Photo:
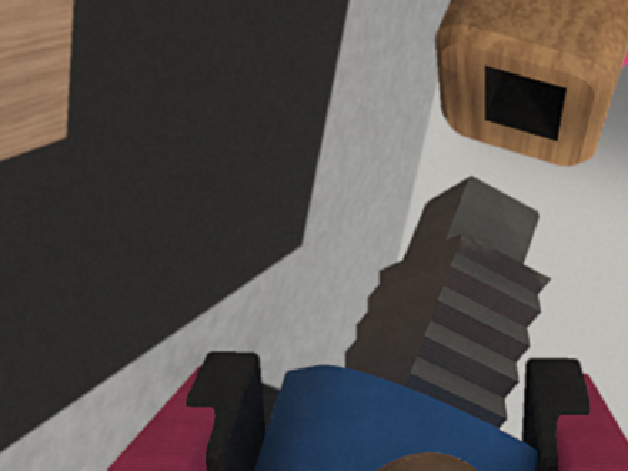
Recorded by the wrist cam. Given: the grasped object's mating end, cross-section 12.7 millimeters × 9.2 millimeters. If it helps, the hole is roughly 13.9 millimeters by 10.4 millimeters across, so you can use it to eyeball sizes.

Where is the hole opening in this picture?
(522, 105)

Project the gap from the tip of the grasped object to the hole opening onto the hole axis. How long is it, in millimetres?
16.7 mm

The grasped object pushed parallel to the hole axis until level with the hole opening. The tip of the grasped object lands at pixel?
(524, 88)

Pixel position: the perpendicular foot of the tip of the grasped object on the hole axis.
(481, 218)

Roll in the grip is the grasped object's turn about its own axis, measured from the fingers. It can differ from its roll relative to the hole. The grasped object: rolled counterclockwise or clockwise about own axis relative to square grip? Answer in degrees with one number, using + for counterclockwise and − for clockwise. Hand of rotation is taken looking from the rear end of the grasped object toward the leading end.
-25

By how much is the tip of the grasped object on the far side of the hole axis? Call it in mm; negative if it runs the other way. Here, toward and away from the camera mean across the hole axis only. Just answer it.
-4.1

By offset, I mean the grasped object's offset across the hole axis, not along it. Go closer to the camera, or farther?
Farther.

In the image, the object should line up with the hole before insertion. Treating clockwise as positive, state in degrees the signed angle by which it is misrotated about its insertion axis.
+27°

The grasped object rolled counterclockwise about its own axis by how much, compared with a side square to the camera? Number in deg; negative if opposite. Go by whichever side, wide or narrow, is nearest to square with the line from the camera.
-19
